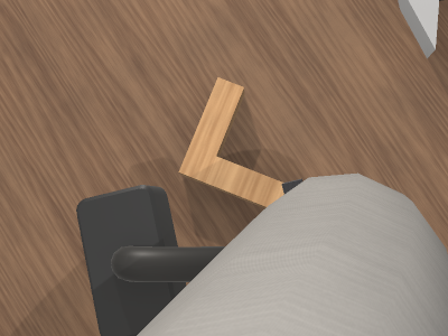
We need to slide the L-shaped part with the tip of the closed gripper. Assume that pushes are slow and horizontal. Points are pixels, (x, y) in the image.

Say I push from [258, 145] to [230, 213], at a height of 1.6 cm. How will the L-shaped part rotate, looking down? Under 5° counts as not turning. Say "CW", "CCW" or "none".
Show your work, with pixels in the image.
In the image, it goes mostly down.
The center of mass is at [231, 158].
The push's line passes right of the center of mass.
Pushing down, right of the center of mass, turns it clockwise.
Answer: CW
